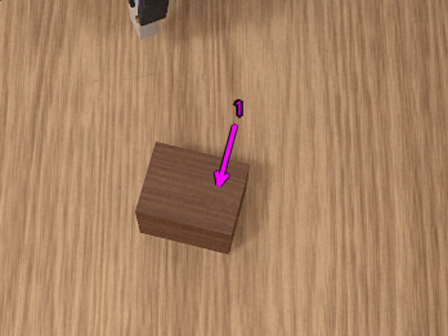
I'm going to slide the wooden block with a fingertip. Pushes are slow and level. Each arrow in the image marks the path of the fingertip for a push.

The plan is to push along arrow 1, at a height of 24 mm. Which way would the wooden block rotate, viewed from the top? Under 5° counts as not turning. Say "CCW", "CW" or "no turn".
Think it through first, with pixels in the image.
The push goes from (234, 126) to (219, 184).
In the image, it goes mostly down.
The center of mass is at (193, 199).
The push's line passes right of the center of mass.
Pushing down, right of the center of mass, turns it clockwise.
Answer: CW
